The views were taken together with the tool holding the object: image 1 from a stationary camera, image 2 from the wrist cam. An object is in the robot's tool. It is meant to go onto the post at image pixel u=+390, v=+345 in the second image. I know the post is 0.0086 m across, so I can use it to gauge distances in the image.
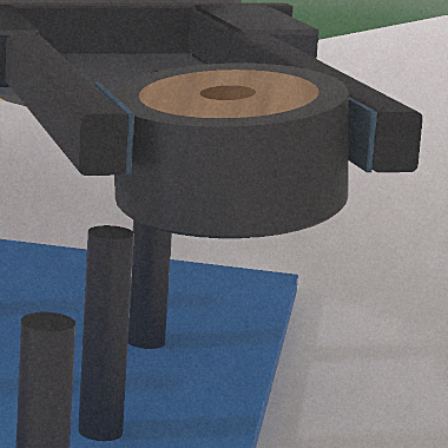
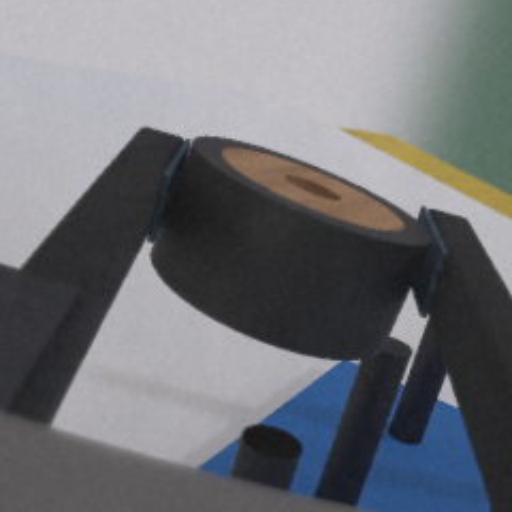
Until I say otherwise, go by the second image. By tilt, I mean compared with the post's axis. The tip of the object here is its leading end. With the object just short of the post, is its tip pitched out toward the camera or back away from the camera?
Out toward the camera

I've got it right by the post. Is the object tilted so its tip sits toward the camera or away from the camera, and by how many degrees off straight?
Tip toward the camera, 3°

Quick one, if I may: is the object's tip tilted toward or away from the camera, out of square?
Toward

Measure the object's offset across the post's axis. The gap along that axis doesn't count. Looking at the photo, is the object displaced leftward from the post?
Yes

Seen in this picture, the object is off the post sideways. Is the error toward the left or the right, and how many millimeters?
Toward the left, 23 mm

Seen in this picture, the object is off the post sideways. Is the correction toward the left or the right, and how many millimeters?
Toward the right, 23 mm

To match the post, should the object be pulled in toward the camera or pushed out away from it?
Pushed out

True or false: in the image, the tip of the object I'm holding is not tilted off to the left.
False
